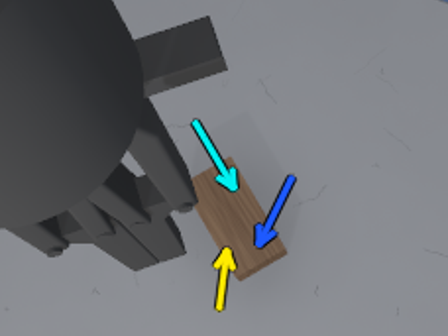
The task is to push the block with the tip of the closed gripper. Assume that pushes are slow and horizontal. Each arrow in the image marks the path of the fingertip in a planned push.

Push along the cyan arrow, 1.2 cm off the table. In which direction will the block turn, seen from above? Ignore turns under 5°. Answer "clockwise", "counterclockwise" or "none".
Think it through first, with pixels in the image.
The push goes from [195, 122] to [233, 187].
In the image, it goes mostly down.
The center of mass is at [235, 219].
The push's line passes right of the center of mass.
Pushing down, right of the center of mass, turns it clockwise.
Answer: clockwise
